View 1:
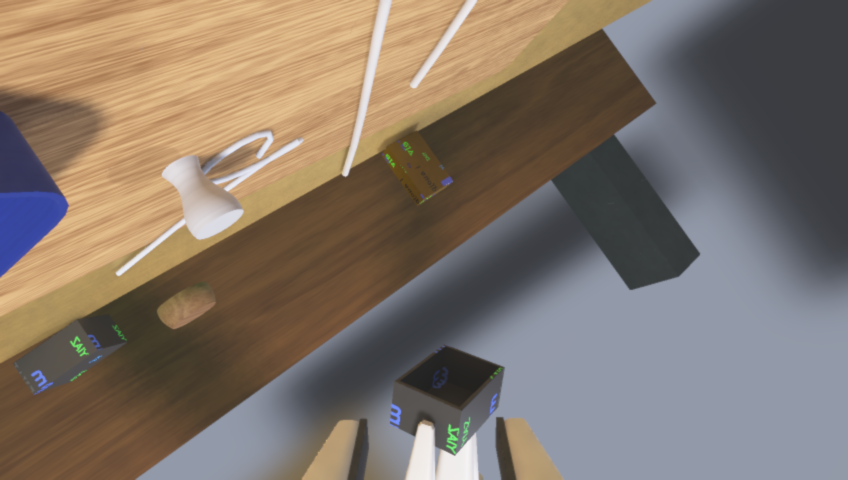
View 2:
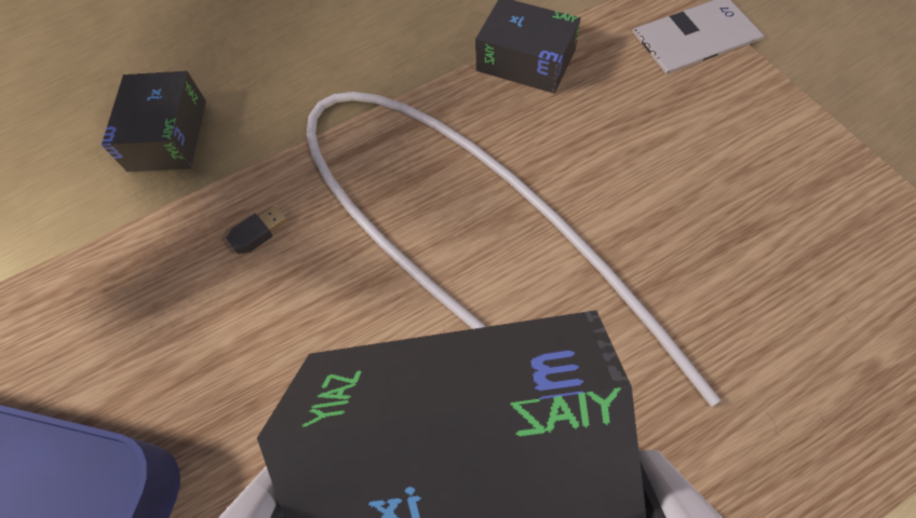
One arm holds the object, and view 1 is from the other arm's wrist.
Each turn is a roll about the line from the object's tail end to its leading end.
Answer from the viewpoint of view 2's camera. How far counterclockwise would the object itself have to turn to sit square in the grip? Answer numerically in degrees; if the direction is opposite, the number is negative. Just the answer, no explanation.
-9
